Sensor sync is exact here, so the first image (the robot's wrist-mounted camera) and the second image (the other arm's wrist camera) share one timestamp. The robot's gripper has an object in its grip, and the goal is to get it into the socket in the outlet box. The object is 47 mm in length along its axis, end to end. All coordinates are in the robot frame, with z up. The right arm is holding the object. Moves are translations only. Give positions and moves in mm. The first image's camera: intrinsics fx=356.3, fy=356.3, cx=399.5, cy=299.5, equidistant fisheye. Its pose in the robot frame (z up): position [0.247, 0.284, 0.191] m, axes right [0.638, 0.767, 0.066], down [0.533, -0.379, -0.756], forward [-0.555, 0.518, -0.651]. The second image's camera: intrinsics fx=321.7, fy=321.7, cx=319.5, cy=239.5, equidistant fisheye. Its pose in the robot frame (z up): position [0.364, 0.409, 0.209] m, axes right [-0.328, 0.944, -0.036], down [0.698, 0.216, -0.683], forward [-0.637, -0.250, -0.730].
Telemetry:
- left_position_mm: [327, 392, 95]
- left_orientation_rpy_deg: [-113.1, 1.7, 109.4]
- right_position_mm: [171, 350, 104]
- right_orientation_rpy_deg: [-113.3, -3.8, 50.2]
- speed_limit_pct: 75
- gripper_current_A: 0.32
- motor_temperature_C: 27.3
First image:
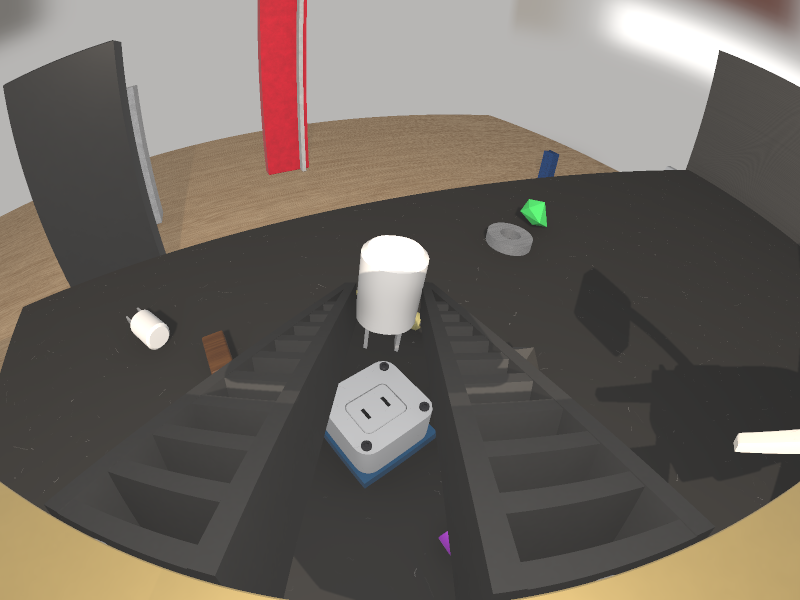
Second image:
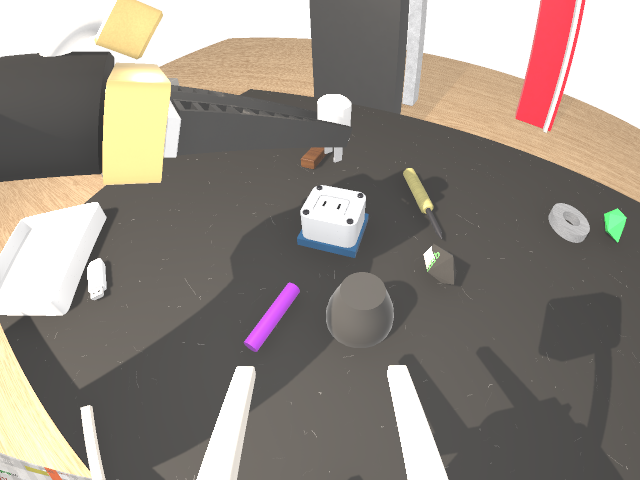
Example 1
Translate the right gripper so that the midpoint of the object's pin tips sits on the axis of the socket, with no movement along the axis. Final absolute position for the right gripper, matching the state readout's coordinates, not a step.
[171, 348, 104]
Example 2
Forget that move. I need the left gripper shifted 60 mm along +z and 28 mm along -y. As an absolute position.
[327, 364, 155]
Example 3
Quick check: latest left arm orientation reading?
[-113.1, 1.7, 109.4]
